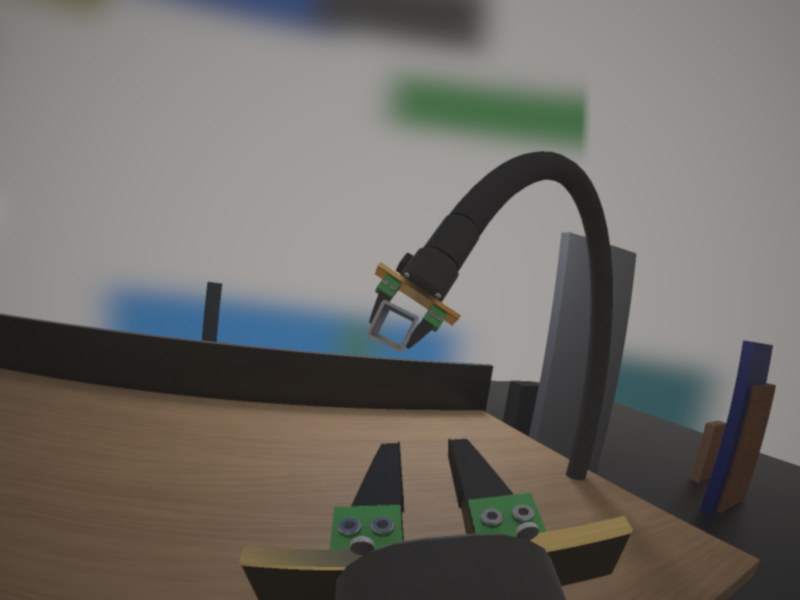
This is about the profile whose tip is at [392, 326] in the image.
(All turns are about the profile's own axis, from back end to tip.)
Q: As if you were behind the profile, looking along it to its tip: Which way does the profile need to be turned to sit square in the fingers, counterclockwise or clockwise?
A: counterclockwise
